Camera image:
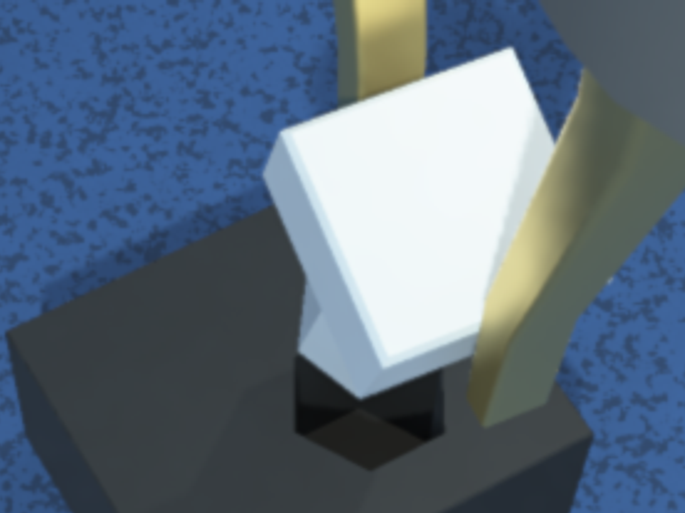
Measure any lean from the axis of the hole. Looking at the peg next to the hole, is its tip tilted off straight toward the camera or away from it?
Its tip is tilted off away from the camera.
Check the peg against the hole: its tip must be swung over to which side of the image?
Right
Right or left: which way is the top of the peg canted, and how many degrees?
Right, 9 degrees
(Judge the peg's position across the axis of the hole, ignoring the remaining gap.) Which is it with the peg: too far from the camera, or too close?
Too far from the camera, 5.6 mm.
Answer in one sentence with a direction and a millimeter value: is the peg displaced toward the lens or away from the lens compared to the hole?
It is displaced 5.6 mm away from the lens.
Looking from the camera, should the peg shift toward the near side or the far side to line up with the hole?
Near side
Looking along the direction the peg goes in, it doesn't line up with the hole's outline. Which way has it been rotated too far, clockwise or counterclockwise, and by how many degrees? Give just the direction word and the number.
clockwise 6
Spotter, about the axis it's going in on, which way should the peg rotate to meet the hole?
Counterclockwise
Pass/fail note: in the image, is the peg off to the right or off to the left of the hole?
Off to the left
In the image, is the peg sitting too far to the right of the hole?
No
